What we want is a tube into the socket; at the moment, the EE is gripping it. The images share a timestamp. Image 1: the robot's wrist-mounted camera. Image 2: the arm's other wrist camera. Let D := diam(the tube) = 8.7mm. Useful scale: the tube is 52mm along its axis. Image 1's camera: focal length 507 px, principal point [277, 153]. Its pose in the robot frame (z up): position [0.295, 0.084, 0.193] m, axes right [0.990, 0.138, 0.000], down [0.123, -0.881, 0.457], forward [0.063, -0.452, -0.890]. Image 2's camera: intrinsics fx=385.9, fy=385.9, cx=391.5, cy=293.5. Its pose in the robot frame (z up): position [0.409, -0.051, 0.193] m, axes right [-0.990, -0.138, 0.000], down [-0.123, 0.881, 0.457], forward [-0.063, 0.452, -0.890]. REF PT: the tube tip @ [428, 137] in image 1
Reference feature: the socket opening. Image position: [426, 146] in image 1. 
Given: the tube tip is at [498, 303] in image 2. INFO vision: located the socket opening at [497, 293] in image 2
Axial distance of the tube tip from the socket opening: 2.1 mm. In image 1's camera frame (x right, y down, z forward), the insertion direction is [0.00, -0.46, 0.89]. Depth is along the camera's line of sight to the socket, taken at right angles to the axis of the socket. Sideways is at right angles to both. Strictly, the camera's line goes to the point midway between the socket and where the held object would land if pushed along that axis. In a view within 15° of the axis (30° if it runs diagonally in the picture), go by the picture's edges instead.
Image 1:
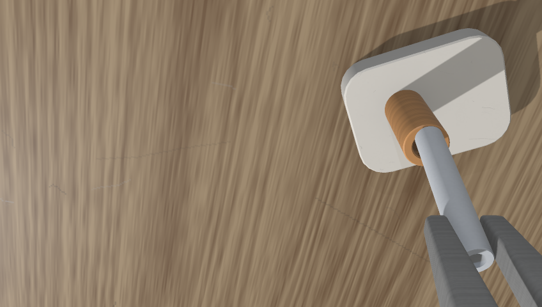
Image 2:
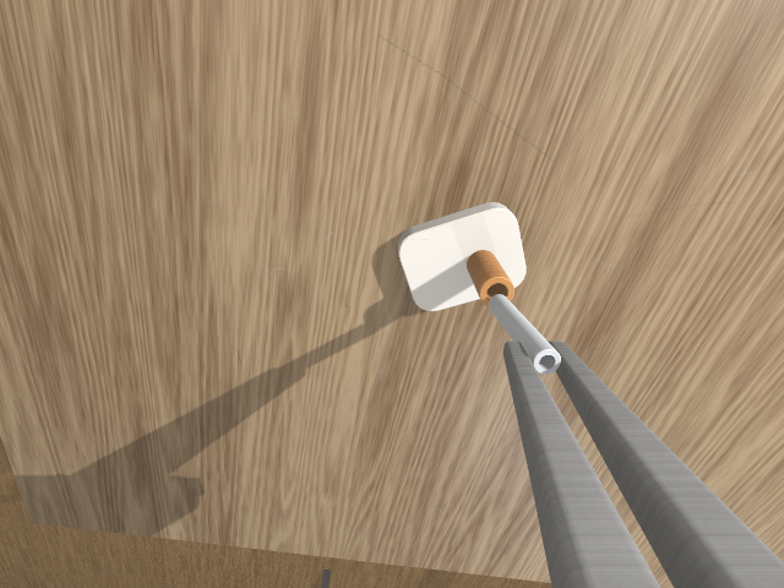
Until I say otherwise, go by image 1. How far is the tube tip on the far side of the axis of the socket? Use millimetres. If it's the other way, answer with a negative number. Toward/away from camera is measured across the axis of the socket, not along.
-3.6
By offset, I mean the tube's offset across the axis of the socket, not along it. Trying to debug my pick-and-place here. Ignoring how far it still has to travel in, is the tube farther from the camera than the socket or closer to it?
Closer
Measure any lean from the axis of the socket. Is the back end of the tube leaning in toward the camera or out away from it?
away
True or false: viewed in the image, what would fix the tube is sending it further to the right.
False
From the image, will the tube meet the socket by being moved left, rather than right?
Yes
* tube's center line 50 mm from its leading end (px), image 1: [473, 254]
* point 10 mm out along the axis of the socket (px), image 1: [435, 160]
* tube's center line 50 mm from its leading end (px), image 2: [544, 358]
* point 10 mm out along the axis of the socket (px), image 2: [503, 304]
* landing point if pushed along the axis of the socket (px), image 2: [497, 301]
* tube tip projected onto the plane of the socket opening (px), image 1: [426, 134]
